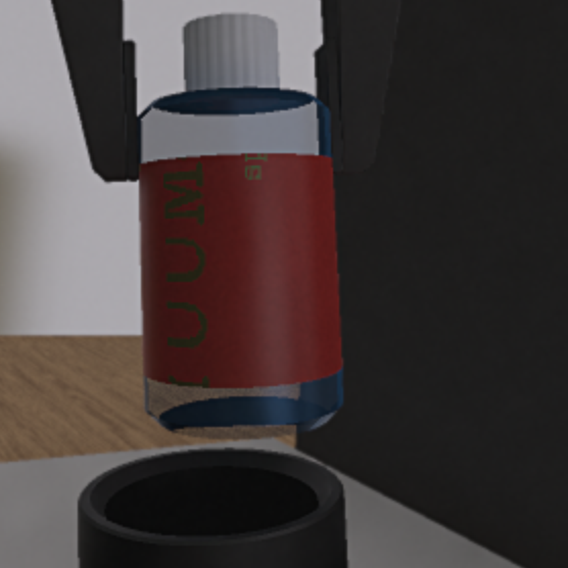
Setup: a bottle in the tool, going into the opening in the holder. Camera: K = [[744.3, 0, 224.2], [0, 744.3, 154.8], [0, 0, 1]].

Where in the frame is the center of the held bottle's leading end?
(243, 415)
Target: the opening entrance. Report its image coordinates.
(211, 486)
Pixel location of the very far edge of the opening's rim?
(212, 454)
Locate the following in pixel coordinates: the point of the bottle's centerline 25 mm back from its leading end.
(237, 245)
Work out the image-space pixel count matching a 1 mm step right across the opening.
6.8
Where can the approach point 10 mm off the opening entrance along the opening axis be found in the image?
(208, 417)
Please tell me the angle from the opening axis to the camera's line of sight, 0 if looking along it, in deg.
71.4
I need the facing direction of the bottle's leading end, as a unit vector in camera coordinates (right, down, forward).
[0.03, 0.99, -0.10]
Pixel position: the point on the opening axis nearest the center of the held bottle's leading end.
(208, 415)
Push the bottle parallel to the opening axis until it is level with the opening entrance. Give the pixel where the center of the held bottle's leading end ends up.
(246, 487)
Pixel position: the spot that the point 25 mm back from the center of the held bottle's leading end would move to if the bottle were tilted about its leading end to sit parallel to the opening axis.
(237, 245)
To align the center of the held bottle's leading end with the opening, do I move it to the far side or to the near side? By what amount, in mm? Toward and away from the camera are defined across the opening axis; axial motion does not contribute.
0.9 mm to the far side
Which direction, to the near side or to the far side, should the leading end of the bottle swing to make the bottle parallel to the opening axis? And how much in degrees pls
0.2 deg to the far side
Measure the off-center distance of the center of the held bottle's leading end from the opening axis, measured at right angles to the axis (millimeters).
5.3
